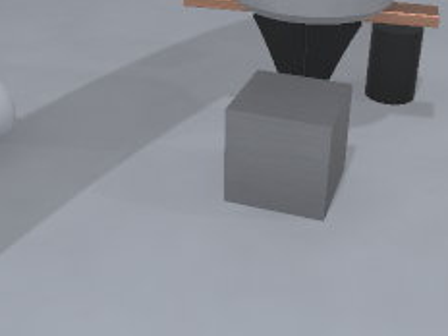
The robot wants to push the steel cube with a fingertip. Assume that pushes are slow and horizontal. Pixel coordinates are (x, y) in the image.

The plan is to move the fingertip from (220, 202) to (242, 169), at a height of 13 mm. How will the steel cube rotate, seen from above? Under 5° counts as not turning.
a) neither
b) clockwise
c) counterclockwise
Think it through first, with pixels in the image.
In the image, it goes mostly up.
The center of mass is at (289, 141). Projected to the push's height, it's at (287, 160).
The push's line passes left of the center of mass.
Pushing up, left of the center of mass, turns it clockwise.
Answer: b
